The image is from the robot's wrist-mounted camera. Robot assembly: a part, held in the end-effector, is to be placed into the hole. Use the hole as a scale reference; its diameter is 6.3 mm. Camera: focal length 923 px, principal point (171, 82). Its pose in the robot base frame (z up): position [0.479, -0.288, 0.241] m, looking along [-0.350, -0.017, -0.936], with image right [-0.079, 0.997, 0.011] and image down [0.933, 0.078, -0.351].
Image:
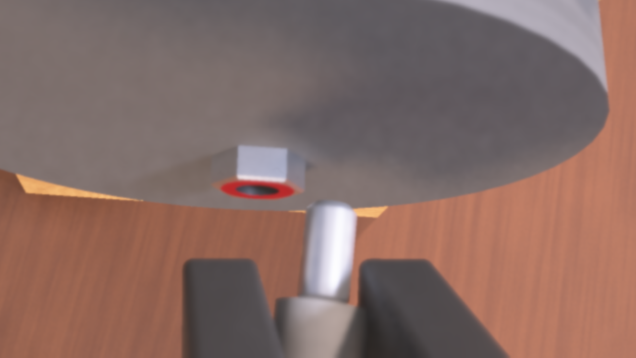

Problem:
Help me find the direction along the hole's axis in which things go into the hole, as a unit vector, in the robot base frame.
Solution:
[-1.00, -0.01, 0.00]

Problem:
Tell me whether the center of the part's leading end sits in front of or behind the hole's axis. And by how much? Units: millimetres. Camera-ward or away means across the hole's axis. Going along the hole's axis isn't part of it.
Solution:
in front, 27.9 mm

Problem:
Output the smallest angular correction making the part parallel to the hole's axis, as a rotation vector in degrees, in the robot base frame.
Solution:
[0, -1, 5]

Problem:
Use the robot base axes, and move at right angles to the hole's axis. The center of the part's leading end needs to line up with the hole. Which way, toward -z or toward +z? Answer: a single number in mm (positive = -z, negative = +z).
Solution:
+28.8

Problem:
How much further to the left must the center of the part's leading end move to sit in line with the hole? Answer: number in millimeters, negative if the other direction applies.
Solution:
+9.2

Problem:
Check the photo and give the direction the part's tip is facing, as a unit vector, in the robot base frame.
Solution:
[-1.00, 0.08, 0.01]

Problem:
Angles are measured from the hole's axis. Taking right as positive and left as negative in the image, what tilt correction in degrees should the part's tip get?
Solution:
-5°
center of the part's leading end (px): (332, 204)
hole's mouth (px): (257, 190)
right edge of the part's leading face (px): (349, 207)
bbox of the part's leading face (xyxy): [314, 200, 349, 209]
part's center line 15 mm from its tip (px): (318, 345)
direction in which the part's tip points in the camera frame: [0.15, -0.93, 0.33]
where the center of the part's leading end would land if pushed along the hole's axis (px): (332, 131)
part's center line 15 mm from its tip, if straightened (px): (331, 346)
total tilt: 5°
